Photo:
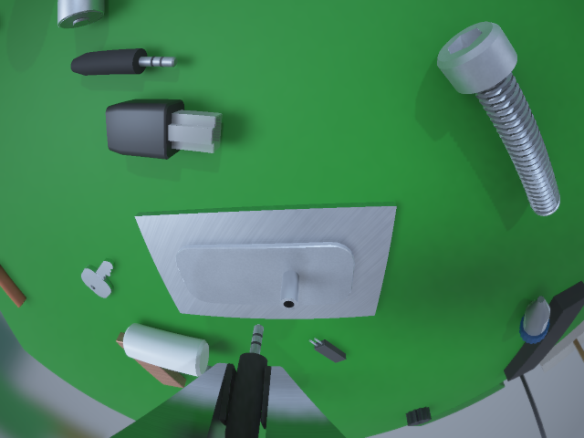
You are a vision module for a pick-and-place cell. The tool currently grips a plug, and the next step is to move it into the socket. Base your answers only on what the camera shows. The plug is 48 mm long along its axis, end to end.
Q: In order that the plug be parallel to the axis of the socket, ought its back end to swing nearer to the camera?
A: No
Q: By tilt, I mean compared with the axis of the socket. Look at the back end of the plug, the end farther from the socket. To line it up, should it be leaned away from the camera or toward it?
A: Away
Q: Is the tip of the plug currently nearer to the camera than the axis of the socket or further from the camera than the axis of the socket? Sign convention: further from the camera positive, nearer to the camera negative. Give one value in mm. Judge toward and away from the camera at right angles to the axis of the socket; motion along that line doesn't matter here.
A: 3.3
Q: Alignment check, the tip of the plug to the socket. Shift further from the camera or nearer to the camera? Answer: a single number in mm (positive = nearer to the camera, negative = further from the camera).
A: 3.3
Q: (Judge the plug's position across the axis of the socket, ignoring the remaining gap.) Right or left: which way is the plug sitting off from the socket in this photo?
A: left
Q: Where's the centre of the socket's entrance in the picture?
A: (288, 304)
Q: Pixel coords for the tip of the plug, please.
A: (259, 326)
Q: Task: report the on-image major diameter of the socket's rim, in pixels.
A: 11 px
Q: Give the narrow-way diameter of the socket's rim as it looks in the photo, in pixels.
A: 7 px
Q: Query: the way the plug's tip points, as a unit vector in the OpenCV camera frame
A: [0.05, -0.49, 0.87]
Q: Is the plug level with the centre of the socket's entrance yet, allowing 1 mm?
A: No
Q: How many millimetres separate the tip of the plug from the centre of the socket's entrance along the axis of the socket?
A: 9.6 mm
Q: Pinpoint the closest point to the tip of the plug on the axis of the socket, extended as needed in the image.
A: (287, 324)
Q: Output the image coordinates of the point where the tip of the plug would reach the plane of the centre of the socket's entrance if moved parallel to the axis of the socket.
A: (262, 306)
